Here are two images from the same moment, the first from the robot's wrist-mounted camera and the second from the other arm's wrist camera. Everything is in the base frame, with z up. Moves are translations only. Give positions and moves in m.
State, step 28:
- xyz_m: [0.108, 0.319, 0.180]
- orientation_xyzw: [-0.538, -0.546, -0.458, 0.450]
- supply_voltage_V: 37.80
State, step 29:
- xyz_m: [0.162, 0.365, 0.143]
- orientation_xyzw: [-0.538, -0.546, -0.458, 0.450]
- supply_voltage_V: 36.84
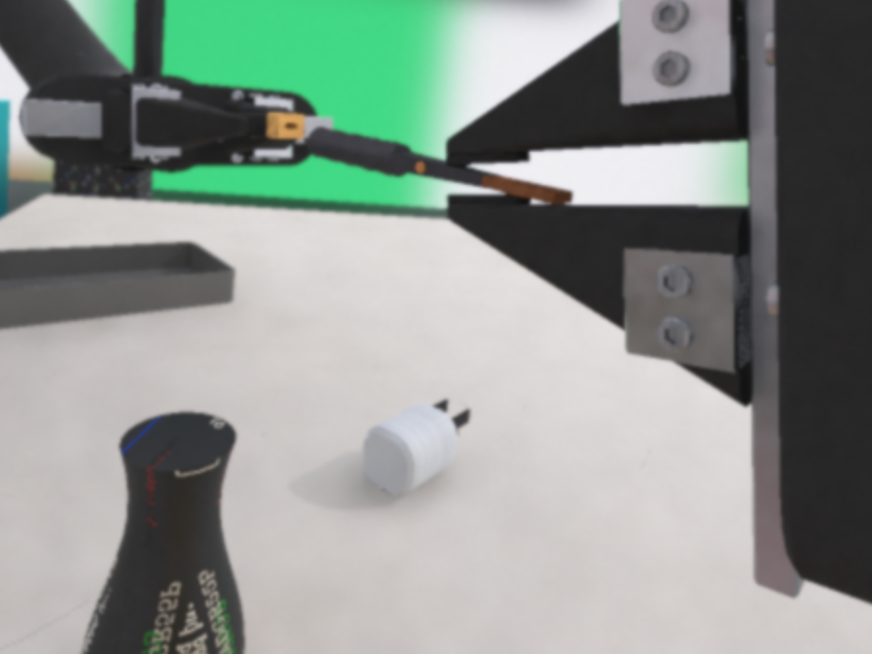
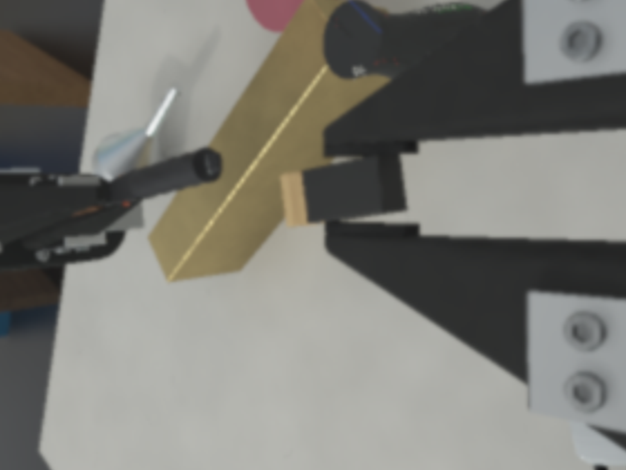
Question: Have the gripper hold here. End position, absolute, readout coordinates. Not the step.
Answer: [0.162, 0.365, 0.143]
